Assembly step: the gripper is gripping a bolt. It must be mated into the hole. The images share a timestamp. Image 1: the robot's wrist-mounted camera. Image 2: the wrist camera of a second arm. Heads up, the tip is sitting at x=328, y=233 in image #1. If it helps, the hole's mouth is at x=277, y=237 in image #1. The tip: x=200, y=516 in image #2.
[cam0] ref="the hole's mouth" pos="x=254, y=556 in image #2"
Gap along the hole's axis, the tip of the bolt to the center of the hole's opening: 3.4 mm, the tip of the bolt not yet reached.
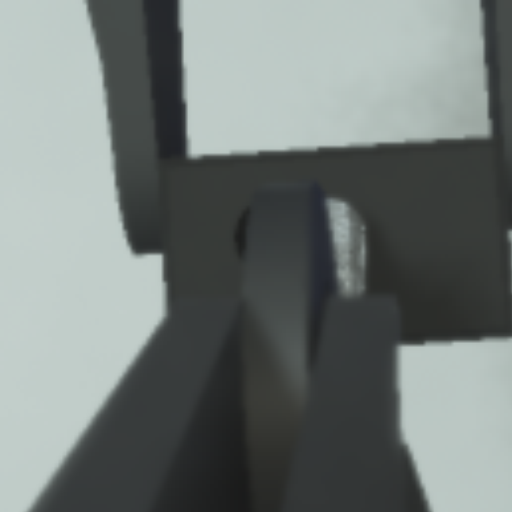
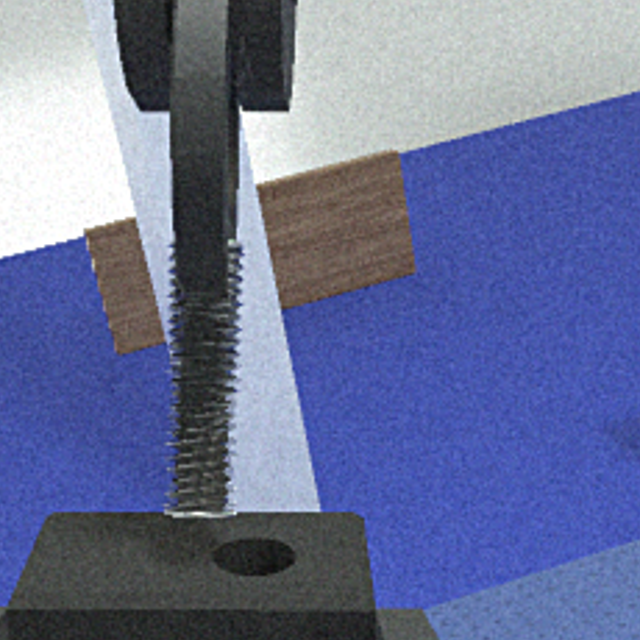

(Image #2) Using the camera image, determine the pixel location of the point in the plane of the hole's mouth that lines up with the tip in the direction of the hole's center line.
x=201, y=555

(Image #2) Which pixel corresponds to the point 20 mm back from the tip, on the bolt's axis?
x=206, y=258

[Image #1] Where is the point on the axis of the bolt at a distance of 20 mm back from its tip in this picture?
x=312, y=336

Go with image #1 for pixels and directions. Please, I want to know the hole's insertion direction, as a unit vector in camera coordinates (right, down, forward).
[0.00, 0.10, 0.99]

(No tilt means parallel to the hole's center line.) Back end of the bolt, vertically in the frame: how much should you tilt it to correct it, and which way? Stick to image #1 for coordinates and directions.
22°, up

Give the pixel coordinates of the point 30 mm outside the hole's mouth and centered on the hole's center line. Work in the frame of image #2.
x=249, y=166

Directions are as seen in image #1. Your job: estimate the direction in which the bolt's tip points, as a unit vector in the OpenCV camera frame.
[0.00, -0.28, 0.96]

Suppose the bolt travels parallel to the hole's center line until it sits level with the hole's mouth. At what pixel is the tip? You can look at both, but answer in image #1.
x=330, y=235

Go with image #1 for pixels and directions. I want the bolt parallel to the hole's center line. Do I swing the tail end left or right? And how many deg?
0°

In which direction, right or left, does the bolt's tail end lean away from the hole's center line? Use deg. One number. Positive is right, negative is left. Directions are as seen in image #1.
0

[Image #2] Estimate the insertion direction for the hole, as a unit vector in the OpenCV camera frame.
[0.01, 0.90, 0.43]

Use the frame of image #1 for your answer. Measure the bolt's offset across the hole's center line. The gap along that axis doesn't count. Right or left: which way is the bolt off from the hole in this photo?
It's off to the right.

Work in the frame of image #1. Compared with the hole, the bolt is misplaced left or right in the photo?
Right

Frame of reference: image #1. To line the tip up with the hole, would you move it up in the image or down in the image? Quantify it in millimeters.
0.1 mm down

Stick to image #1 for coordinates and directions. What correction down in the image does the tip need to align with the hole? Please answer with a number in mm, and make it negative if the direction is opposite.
0.1

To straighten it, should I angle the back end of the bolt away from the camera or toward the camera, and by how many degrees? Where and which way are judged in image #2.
Toward the camera, 22 degrees

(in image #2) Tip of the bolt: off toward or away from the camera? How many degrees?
Toward, 22°
